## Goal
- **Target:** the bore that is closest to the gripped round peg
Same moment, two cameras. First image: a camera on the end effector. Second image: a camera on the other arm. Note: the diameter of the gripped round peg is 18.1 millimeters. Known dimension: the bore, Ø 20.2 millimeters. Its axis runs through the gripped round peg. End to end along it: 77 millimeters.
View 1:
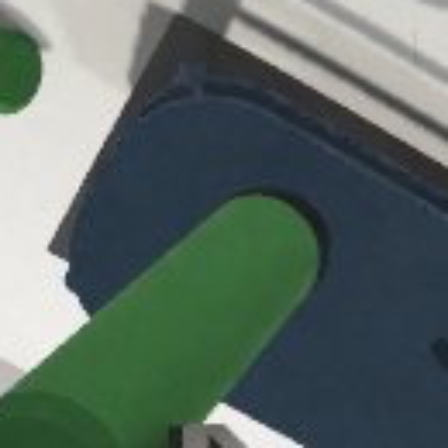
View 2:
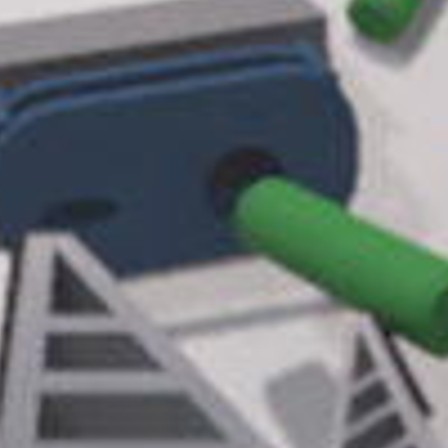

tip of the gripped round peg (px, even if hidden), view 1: (264, 249)
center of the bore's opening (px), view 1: (267, 248)
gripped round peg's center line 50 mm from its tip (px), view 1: (139, 378)
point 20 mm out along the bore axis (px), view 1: (262, 292)
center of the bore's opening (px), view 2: (245, 186)
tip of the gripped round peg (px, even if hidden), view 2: (265, 214)
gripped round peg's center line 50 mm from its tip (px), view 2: (381, 276)
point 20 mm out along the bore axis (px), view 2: (267, 220)
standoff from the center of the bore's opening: 11 mm
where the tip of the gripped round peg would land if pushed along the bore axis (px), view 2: (253, 196)
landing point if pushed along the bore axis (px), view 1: (266, 227)

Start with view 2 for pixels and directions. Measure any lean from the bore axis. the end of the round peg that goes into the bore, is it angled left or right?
left

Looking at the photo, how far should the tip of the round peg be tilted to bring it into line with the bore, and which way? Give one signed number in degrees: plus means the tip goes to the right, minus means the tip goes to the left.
12°

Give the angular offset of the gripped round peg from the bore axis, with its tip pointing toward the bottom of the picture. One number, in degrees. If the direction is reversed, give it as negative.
8

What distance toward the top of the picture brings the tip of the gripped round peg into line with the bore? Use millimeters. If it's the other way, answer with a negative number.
3

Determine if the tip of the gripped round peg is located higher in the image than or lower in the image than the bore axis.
lower
